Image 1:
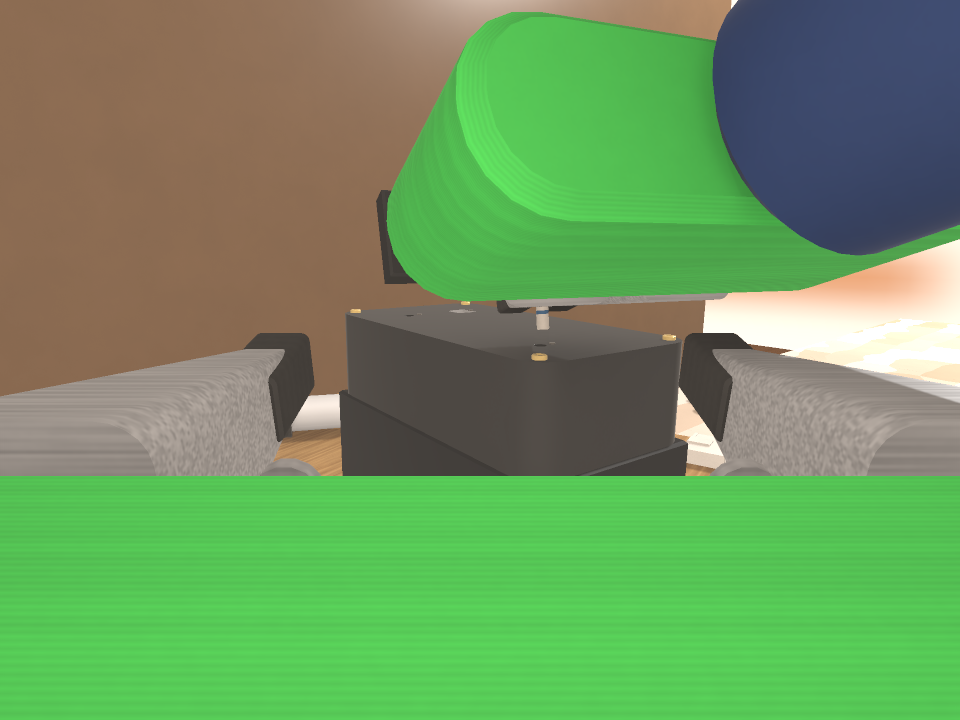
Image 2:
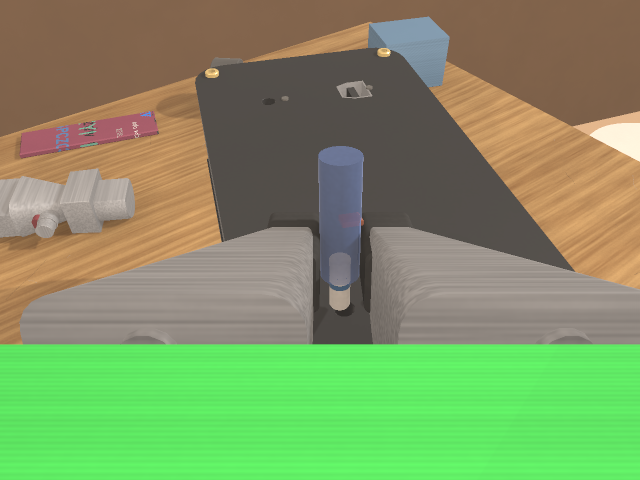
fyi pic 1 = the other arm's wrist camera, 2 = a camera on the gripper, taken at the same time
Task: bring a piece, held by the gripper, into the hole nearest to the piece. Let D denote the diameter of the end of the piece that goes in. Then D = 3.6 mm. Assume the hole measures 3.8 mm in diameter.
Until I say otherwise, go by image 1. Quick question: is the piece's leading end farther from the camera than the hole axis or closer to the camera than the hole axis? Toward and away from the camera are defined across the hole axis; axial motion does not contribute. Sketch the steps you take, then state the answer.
Image 1: tip at (543, 329), hole at (540, 345)
Image 2: tip at (339, 304), hole at (344, 308)
Let g be the gap along the axis, d the offset away from image 1's camera, and s the offset to the right in image 1
s ≈ 0.7 mm
In image 1 it looks 4.6 mm out along the axis: 0.98 g + 0.18 d = 4.6
In image 2 it looks 0.6 mm out along the axis: 0.63 g + 0.7 d - 0.32 s = 0.6
Solving: g = 5.4 mm, d = -3.7 mm
=> Closer
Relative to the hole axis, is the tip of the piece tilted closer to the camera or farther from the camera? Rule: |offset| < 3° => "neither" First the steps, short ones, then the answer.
If it were straight, the piece would be seen about 81° from end-on
It's seen about 89° from end-on
Its back end leans 89 - 81 = 8° farther from the camera, so its tip points closer to the camera
=> Closer
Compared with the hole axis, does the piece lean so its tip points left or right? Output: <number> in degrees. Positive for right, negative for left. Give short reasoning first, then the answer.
Tip at (543, 329)
10 mm back along its center line: (541, 294)
If it were straight, that would be at (544, 294)
The difference has a component of 3.0 px left
At about 3.52 px/mm, that's 3.0 / 3.52 = 0.9 mm
Its back end leans asin(0.9 / 10) = 5° that way, so its tip points right
=> +5
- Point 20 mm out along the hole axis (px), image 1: (542, 277)
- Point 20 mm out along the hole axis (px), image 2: (347, 228)
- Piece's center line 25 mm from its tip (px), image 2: (340, 176)
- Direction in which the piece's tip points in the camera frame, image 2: [0.01, 0.83, 0.56]
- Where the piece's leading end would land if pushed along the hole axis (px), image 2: (339, 323)
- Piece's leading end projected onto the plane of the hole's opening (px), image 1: (542, 347)
